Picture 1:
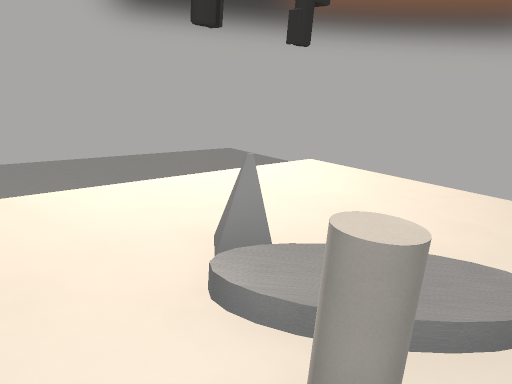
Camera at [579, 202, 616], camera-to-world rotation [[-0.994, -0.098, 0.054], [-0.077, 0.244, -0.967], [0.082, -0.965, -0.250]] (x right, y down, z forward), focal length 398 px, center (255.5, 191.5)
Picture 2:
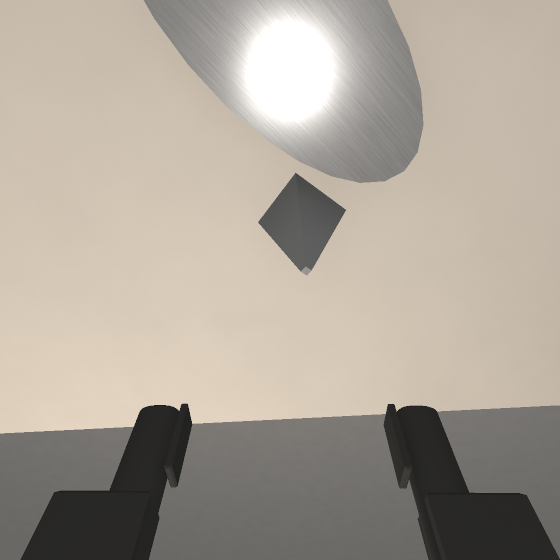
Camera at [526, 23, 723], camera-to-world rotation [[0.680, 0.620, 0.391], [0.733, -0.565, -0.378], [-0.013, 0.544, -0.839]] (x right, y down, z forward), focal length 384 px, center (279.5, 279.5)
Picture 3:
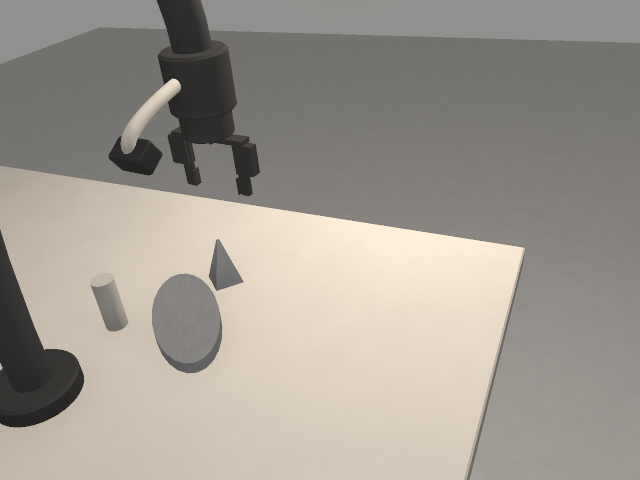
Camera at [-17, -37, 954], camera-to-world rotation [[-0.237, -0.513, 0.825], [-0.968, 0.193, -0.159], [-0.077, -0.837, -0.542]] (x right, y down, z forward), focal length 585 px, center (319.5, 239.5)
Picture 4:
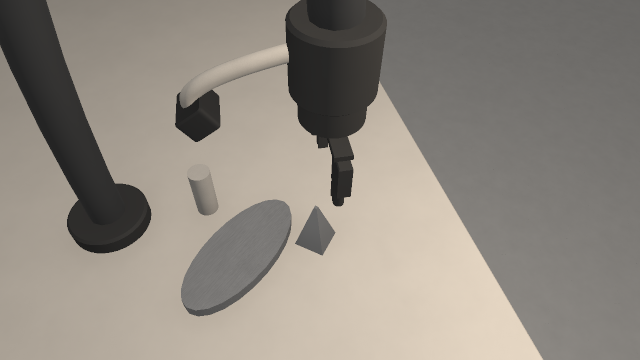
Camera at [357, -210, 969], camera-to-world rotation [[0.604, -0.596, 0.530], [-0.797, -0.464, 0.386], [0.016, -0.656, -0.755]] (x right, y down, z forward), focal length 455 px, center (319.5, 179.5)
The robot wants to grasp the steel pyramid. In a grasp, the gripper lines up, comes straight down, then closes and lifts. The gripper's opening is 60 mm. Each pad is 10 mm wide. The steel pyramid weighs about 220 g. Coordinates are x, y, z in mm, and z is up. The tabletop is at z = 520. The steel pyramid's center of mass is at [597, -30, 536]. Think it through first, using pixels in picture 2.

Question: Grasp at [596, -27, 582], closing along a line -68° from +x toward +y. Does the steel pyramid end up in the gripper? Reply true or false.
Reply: Open fingertips: [281, 318] and [348, 209]
Their height above the table: 62 mm
Way in: clear.
Between the pads: nothing. They close 3 mm short of it.
Answer: false
